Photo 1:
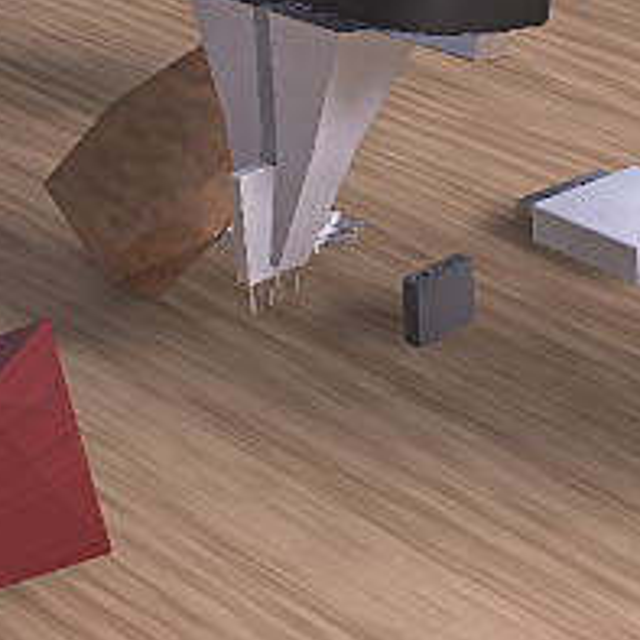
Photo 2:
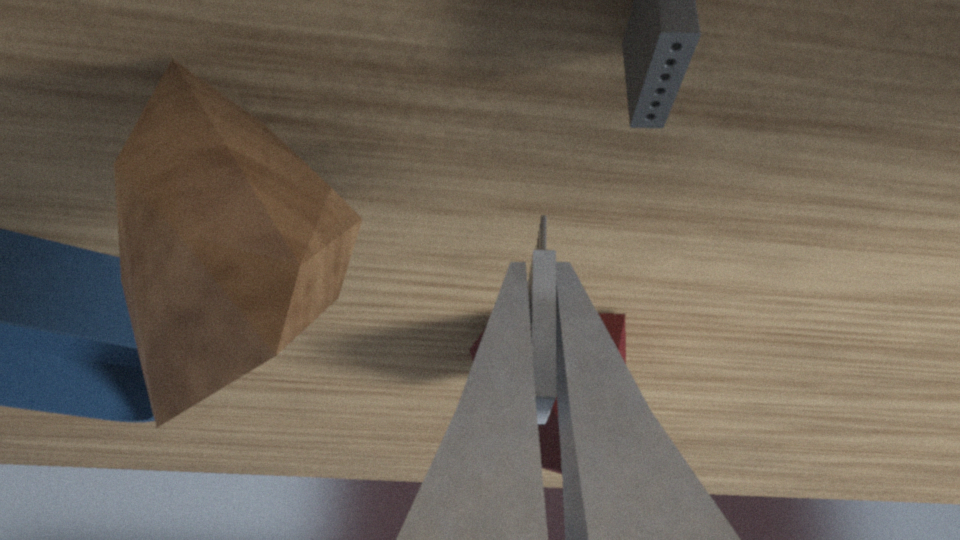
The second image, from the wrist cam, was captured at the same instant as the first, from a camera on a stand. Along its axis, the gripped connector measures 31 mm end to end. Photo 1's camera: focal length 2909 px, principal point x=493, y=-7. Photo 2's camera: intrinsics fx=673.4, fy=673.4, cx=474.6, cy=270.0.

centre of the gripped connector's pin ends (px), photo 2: x=540, y=235

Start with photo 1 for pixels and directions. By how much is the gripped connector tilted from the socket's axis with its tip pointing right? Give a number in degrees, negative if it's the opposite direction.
1

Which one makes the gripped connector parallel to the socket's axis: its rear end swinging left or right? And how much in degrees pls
1° right
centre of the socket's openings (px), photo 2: x=662, y=84

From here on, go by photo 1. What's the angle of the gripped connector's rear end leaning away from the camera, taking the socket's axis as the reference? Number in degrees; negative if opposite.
1
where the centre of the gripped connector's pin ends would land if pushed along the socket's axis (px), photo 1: x=276, y=311
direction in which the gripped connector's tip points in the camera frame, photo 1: [0.06, 0.95, 0.31]
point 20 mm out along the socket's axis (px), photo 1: x=433, y=181
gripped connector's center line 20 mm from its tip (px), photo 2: x=539, y=345
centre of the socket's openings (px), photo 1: x=437, y=268
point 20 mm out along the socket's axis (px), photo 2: x=679, y=224
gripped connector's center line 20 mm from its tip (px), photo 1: x=267, y=212

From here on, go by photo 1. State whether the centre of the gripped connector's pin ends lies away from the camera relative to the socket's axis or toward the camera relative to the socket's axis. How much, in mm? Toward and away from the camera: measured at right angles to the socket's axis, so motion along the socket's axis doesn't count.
16.2 mm toward
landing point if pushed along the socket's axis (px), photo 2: x=540, y=225
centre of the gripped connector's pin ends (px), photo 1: x=275, y=302

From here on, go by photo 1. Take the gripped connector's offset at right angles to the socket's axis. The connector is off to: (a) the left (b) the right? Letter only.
a

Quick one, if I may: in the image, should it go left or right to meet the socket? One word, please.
right

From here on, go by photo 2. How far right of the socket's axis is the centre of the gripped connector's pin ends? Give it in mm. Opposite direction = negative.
-18.7

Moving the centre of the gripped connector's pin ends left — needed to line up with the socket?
no

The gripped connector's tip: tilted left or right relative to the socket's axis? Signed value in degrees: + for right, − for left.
2

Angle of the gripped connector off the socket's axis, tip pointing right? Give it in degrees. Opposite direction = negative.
2
